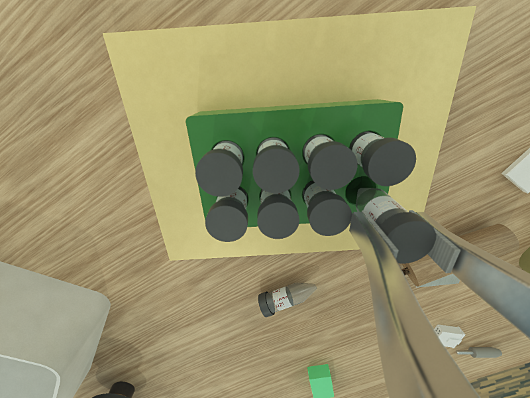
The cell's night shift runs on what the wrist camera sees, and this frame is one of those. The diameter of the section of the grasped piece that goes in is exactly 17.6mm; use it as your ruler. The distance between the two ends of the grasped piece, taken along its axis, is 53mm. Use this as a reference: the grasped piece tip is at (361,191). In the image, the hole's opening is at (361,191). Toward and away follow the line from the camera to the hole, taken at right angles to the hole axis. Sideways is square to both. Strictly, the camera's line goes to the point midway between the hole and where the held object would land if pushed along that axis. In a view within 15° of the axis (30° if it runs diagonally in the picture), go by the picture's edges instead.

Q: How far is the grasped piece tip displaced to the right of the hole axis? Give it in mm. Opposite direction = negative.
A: 0.0
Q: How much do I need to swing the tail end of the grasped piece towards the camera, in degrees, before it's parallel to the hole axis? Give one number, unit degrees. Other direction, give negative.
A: 0
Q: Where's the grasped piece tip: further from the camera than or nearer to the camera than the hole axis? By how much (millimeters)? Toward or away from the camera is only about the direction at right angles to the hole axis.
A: 0.0 mm
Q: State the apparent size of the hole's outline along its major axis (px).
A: 32 px
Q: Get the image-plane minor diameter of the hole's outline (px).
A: 26 px
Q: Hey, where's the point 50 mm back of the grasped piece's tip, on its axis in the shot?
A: (406,239)
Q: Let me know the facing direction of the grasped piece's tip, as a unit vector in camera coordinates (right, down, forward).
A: [-0.01, -0.43, 0.90]
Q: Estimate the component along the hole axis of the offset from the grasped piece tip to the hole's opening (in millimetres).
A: 0.1 mm
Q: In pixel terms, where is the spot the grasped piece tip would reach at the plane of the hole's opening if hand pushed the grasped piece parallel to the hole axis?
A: (361,191)
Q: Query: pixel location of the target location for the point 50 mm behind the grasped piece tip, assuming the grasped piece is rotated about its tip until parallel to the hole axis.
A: (406,239)
